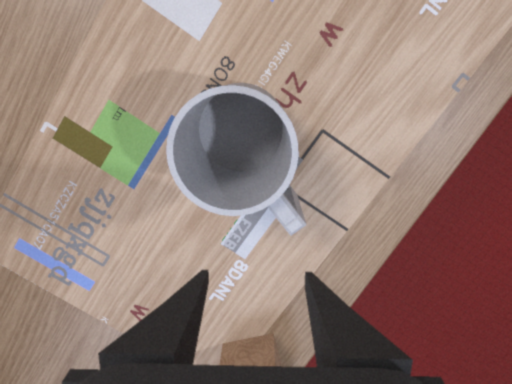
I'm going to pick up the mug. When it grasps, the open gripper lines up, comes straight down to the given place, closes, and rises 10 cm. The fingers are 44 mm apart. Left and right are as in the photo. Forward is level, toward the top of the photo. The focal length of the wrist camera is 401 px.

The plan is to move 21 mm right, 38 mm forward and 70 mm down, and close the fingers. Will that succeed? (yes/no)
yes
